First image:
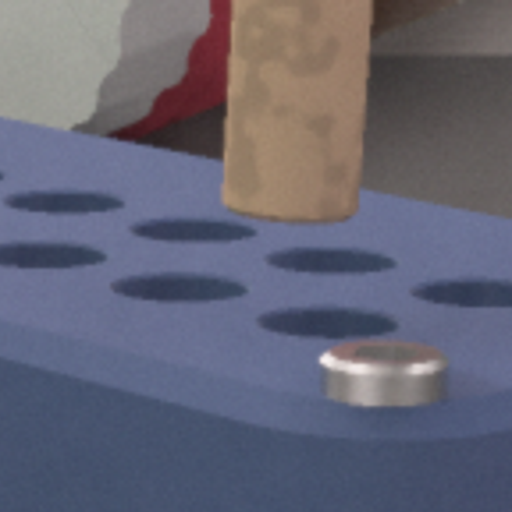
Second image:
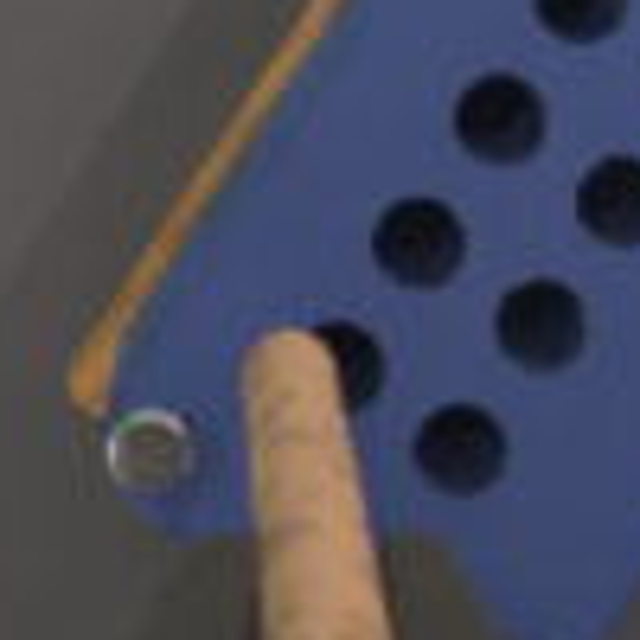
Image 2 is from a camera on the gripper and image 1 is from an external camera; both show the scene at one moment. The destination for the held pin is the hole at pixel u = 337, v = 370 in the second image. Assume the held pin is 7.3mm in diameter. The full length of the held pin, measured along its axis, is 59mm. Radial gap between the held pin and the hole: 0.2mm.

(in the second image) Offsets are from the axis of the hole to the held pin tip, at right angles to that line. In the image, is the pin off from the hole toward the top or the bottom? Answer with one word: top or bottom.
top
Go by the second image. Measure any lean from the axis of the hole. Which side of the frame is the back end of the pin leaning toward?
Right
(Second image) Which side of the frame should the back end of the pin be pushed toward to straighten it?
Left
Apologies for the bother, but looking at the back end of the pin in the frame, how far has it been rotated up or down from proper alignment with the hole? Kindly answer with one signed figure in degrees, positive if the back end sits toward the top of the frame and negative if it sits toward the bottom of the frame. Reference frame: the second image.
-3°
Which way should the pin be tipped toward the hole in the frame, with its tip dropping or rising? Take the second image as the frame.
dropping
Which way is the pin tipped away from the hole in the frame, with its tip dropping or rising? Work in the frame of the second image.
rising
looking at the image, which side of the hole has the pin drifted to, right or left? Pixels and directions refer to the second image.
left
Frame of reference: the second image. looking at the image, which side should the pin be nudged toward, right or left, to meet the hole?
right
